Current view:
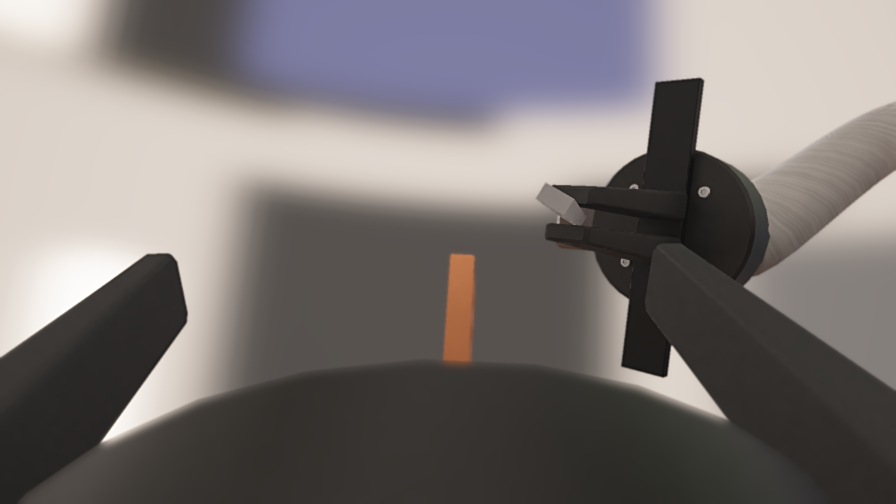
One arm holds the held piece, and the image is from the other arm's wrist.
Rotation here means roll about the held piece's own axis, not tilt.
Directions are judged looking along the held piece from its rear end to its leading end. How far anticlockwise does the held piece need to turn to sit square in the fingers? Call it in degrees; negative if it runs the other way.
-25
